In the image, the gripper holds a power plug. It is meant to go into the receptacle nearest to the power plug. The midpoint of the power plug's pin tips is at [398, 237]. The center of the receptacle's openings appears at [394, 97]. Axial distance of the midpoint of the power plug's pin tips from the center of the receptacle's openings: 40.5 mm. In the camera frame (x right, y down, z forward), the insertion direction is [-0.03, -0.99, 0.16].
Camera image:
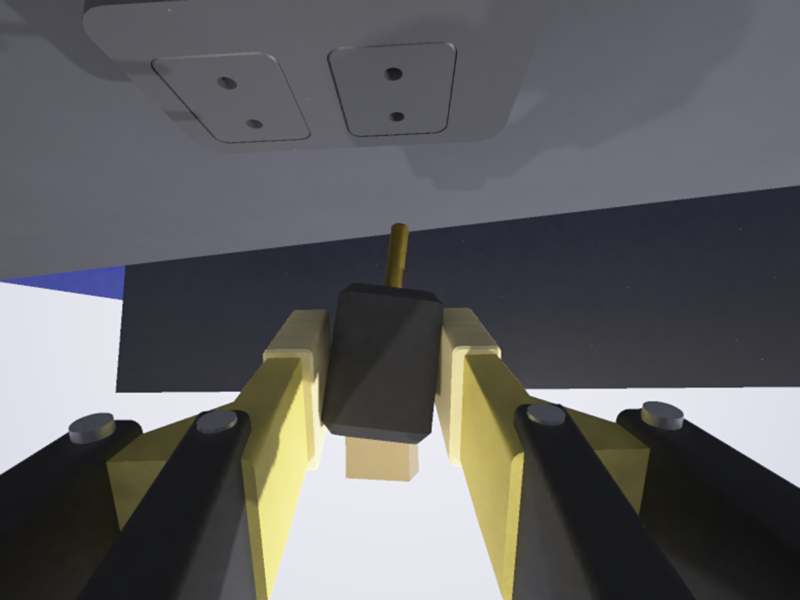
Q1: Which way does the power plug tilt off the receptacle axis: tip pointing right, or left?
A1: Right

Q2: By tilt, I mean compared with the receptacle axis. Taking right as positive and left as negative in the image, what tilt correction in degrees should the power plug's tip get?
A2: -8°

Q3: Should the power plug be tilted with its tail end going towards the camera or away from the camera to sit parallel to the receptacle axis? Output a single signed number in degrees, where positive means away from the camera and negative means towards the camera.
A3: 1

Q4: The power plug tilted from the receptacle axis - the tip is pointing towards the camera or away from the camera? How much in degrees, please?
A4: 1° away

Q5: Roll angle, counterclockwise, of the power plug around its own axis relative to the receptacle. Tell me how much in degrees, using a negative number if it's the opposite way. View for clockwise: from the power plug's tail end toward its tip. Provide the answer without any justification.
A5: -4

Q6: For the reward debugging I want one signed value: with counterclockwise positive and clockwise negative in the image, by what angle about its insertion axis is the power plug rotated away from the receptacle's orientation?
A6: -4°

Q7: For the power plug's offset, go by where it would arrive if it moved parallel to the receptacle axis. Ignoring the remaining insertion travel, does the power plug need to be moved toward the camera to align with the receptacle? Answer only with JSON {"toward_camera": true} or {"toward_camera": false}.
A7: {"toward_camera": true}

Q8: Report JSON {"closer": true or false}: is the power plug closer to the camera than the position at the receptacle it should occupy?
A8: {"closer": false}
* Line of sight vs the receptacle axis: 55°
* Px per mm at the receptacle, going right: 3.6
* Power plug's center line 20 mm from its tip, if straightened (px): [401, 311]
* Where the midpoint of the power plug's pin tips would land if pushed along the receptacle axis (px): [394, 100]
